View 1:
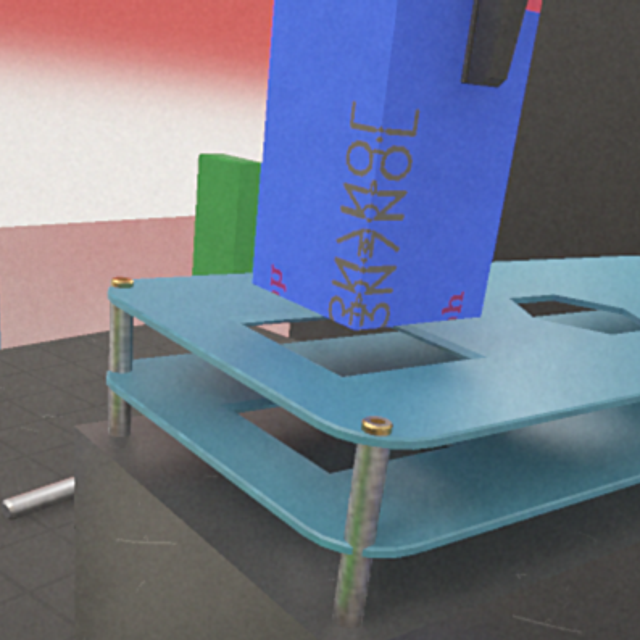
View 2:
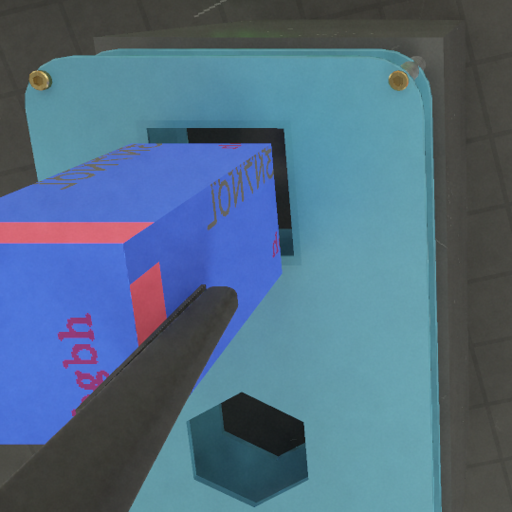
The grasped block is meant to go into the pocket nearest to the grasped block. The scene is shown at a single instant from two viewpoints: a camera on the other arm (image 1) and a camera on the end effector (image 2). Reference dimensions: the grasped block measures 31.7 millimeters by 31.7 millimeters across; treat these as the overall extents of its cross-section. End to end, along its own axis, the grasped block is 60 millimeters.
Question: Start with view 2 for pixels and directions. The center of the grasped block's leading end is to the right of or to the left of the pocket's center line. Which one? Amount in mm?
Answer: Right, 0.1 mm
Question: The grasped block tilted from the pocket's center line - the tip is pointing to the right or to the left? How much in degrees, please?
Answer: 0°
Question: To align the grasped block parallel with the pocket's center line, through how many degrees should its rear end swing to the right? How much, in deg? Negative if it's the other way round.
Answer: 0
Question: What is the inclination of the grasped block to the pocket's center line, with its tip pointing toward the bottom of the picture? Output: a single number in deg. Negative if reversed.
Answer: 0
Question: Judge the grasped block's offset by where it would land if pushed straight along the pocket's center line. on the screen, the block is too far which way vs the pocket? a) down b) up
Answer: a
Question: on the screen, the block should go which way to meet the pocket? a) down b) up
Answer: b
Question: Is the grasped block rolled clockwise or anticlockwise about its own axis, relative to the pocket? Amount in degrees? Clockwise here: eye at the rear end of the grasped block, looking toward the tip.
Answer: 0°
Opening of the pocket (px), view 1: (355, 337)
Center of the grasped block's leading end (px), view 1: (365, 300)
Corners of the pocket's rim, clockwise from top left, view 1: (240, 319), (365, 308), (472, 355), (342, 372)
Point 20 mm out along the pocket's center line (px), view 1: (369, 233)
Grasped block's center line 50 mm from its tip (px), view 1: (404, 8)
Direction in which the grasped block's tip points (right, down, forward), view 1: [-0.12, 0.90, 0.43]
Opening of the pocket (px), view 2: (220, 194)
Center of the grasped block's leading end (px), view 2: (208, 210)
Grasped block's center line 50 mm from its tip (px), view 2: (71, 313)
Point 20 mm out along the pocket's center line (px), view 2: (181, 223)
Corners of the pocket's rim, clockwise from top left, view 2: (144, 128), (282, 128), (293, 257), (161, 257)
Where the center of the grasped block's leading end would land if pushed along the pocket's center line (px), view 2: (221, 200)
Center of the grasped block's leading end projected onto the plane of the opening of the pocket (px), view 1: (360, 336)
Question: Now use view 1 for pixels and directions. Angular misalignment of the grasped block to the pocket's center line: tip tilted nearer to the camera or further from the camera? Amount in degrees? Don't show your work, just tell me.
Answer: 0°
